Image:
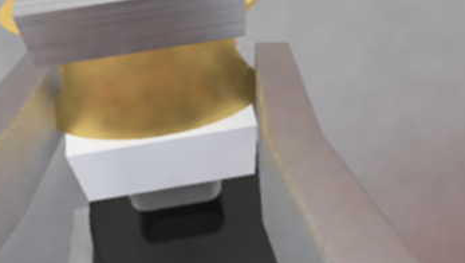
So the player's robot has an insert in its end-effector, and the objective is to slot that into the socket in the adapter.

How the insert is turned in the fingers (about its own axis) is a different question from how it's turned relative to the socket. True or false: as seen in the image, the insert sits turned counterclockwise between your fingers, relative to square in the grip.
True

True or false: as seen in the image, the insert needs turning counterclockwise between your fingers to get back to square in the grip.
False
